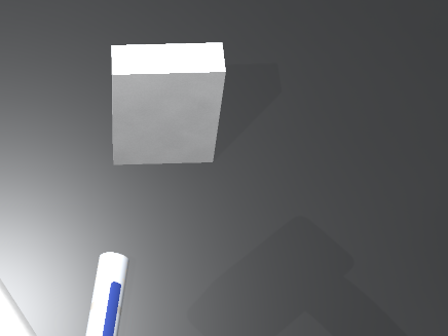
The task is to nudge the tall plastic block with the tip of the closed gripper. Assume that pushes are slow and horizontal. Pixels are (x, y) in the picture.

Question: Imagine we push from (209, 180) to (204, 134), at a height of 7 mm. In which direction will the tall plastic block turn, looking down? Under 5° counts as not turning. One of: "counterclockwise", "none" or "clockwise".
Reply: counterclockwise
